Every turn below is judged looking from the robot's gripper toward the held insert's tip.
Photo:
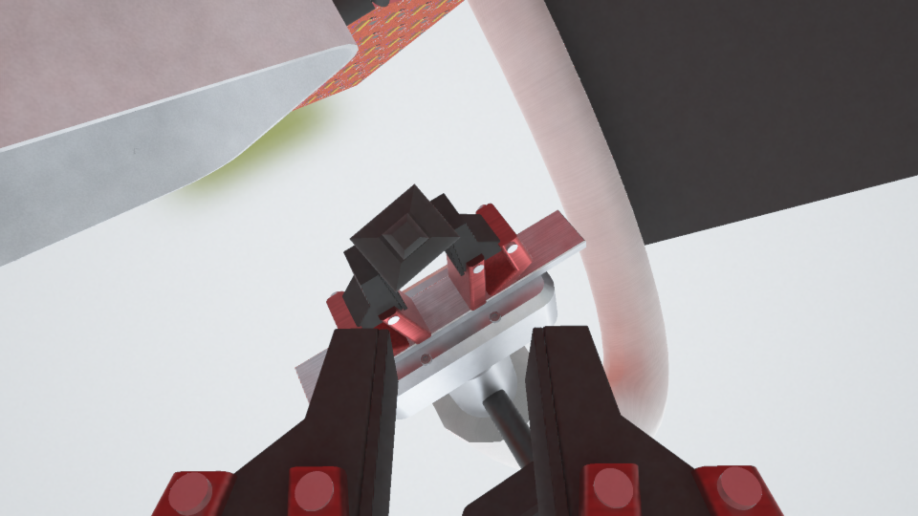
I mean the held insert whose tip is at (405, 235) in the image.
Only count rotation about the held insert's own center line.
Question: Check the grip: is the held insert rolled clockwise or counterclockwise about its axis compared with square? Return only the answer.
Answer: Clockwise

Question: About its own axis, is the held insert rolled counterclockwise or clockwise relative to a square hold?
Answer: Clockwise
